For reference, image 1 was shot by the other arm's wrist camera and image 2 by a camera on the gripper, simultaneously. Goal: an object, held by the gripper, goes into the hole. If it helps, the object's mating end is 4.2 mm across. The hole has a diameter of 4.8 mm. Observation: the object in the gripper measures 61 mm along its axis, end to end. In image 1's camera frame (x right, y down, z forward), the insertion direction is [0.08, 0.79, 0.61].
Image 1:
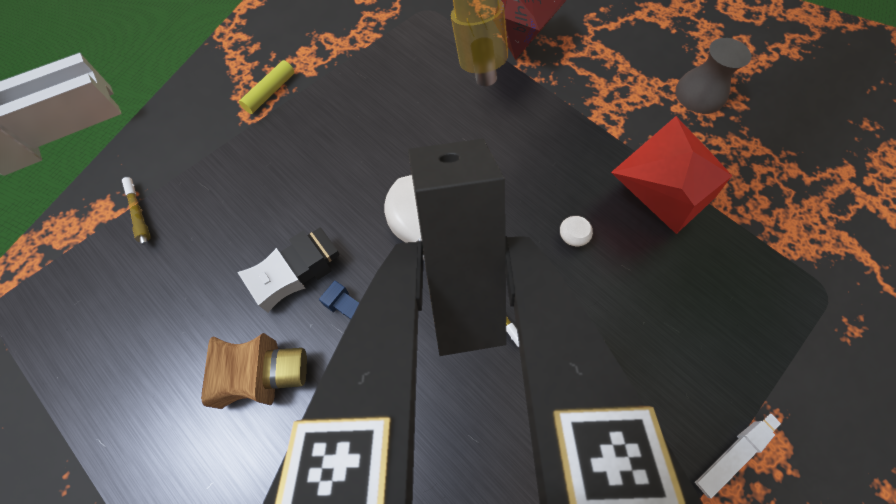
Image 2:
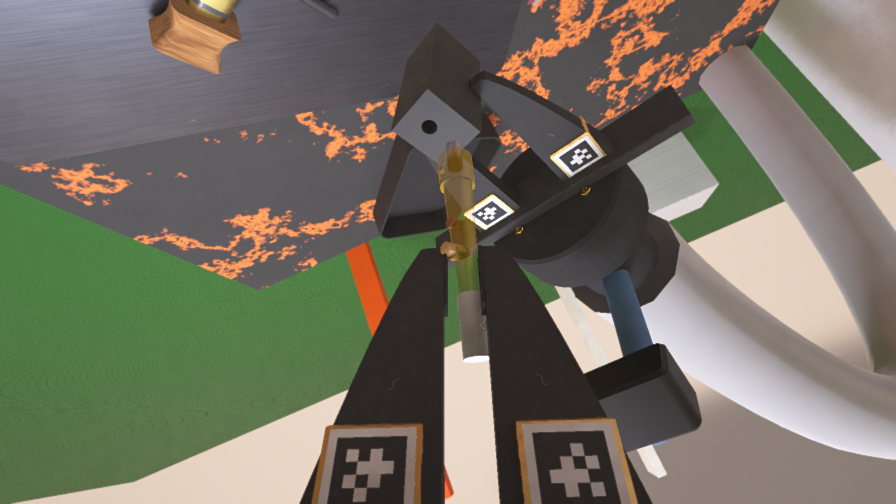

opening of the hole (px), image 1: (449,157)
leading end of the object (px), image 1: (486,80)
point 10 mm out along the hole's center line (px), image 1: (445,115)
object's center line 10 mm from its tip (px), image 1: (480,33)
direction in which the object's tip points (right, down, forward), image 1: [0.19, 0.55, 0.81]
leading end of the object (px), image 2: (453,145)
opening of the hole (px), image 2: (429,127)
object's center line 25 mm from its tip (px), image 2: (461,221)
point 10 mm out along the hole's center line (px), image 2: (427,144)
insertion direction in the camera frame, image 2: [0.04, -0.74, 0.68]
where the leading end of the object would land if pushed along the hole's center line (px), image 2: (454,114)
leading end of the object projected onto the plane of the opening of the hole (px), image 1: (489,158)
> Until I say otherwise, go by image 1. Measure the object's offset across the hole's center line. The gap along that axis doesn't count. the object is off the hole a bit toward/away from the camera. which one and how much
toward, 1.8 mm
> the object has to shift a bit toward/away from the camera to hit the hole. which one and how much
away, 1.8 mm
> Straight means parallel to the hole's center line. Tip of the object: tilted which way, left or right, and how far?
6° to the right
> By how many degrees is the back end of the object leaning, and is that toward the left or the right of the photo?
6°, toward the left.
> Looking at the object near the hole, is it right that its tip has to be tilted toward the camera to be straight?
Yes
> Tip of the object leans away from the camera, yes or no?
Yes
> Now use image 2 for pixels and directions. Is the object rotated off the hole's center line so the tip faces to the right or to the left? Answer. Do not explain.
left
